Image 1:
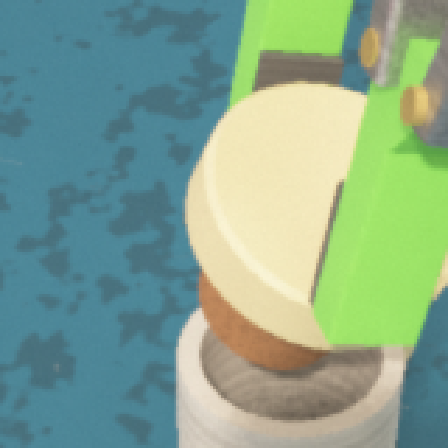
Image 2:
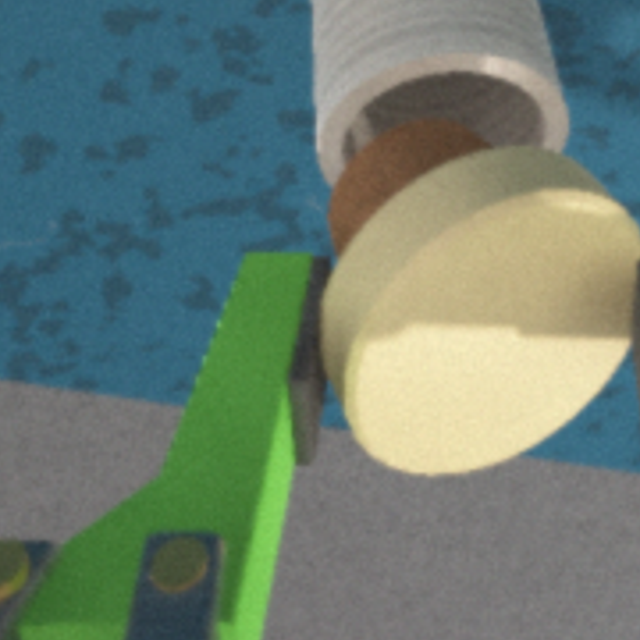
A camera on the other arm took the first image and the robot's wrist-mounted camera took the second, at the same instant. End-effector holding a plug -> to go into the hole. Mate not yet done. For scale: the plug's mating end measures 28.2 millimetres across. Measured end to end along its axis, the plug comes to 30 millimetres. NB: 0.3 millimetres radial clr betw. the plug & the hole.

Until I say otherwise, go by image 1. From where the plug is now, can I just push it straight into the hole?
Not yet. Swing the plug's rear end 18° to the left and 14° away from the viewer, pivoting on its leading end. Move the plug 3.5 mm to the right and 4.7 mm toward the viewer. Then guide it straight in.
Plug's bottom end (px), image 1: [270, 302]
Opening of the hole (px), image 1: [291, 354]
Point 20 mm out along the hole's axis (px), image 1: [296, 257]
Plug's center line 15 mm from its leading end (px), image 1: [304, 250]
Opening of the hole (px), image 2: [445, 143]
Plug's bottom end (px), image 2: [411, 194]
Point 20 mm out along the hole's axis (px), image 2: [463, 265]
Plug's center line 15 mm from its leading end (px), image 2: [457, 262]
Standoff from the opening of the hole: 6.6 mm
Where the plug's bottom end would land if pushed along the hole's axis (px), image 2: [407, 156]
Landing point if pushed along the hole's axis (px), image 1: [269, 332]
